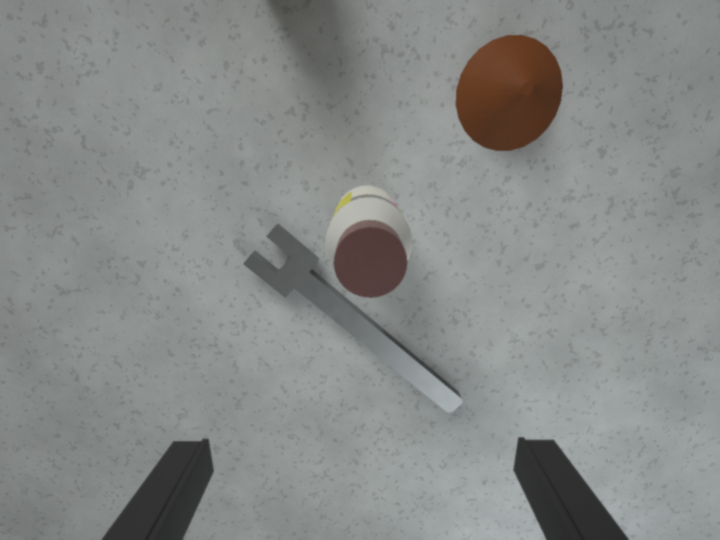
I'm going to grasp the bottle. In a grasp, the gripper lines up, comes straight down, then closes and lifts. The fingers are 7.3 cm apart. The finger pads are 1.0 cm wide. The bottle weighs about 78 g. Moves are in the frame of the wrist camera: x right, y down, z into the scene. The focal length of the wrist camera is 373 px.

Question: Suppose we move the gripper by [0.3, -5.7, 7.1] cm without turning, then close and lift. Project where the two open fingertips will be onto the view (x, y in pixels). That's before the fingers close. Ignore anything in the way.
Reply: [284, 241] and [453, 240]

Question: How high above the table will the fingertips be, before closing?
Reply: 8.1 cm

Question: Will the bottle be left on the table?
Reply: No.

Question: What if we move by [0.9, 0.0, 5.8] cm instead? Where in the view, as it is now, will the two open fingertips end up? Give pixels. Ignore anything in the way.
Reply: [292, 381] and [475, 380]

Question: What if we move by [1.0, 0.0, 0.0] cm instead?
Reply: [252, 454] and [555, 453]

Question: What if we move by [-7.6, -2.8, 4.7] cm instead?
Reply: [56, 314] and [254, 313]

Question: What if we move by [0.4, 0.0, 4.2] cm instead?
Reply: [271, 395] and [477, 394]

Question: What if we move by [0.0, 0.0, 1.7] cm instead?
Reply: [235, 425] and [490, 424]

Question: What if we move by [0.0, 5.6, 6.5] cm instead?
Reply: [273, 512] and [449, 511]

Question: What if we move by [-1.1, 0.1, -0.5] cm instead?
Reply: [155, 470] and [476, 469]
